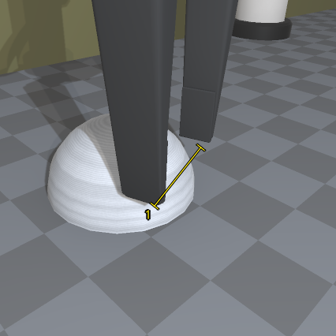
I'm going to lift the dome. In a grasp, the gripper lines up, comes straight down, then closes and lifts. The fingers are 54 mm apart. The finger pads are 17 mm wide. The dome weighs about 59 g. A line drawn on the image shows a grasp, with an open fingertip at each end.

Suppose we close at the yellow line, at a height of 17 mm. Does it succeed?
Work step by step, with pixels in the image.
Open fingertips: (154, 206) and (200, 147)
Way in: clear.
The fingers overlap it by 10 mm from their tips.
They meet a corner or a slope.
That's too steep for friction to hold.
Answer: No
